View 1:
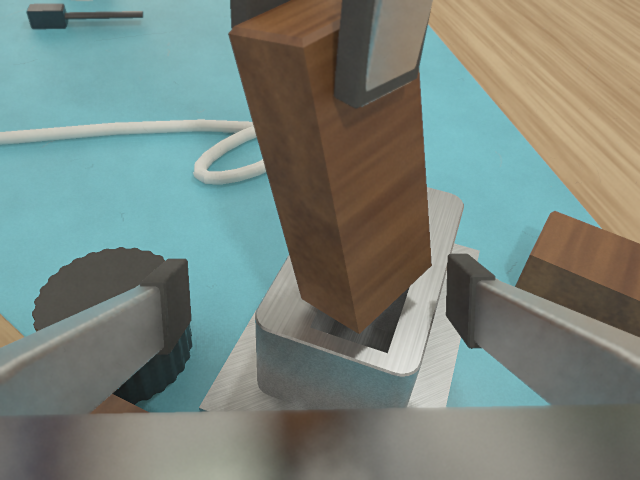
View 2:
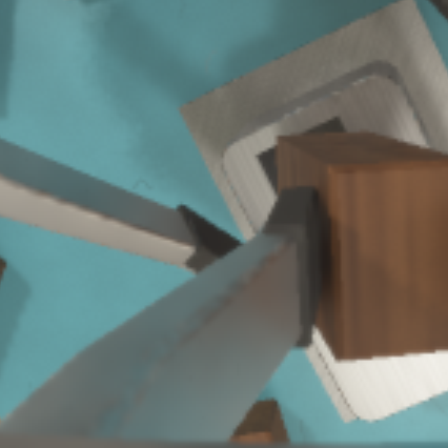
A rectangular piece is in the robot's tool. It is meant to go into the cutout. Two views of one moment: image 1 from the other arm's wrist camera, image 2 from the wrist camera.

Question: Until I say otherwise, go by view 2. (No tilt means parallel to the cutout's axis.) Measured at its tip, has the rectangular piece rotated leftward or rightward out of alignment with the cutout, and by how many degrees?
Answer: Leftward, 13.0°

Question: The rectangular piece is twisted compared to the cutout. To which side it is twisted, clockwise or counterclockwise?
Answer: Clockwise

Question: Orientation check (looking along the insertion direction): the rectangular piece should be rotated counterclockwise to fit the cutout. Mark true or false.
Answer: True

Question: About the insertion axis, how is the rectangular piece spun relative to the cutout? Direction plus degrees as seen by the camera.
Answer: CW 24.4°

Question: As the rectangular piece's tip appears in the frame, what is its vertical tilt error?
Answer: Tip tilted down

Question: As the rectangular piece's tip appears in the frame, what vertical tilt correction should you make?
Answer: Tip tilted up

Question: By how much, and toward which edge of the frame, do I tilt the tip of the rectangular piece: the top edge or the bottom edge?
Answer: 6.1° toward the top edge
